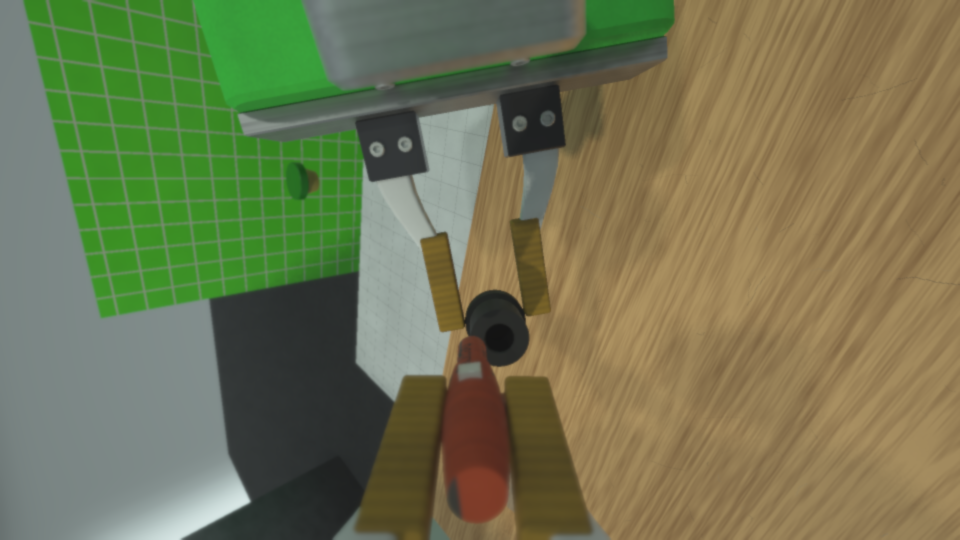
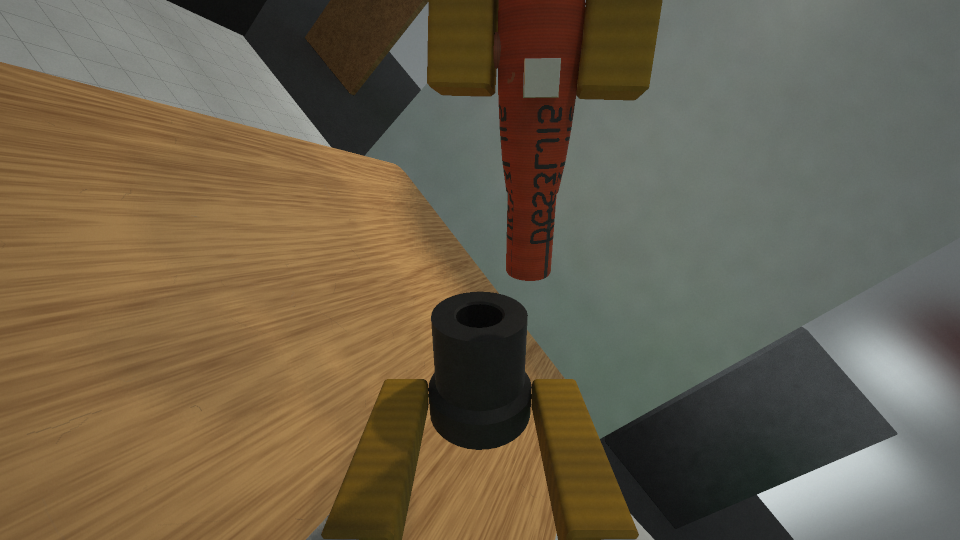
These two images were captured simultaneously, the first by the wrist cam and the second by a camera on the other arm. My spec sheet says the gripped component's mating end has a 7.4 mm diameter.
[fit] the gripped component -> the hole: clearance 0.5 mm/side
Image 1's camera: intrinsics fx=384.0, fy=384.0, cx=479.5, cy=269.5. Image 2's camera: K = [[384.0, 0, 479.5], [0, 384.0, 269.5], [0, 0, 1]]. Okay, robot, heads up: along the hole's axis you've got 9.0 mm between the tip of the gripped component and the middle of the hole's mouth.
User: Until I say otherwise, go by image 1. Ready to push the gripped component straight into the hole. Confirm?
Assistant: Not yet. Shift the gripped component 8.2 mm right and 1.4 mm away from the camera. Then guide it straight in.
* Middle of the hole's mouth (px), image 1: x=499, y=338
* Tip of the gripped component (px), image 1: x=471, y=348
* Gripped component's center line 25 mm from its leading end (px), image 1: x=473, y=390
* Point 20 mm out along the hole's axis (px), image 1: x=507, y=364
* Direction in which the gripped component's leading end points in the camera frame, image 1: [-0.04, -0.14, 0.99]
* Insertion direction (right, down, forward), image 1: [-0.04, -0.14, 0.99]
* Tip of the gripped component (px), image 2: x=528, y=271
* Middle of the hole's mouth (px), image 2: x=479, y=313
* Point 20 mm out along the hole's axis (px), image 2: x=478, y=205
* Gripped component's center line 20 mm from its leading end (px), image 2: x=534, y=146
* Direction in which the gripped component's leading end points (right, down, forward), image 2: [0.01, 0.91, 0.41]
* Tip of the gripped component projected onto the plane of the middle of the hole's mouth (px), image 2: x=525, y=318
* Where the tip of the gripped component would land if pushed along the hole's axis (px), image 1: x=471, y=338
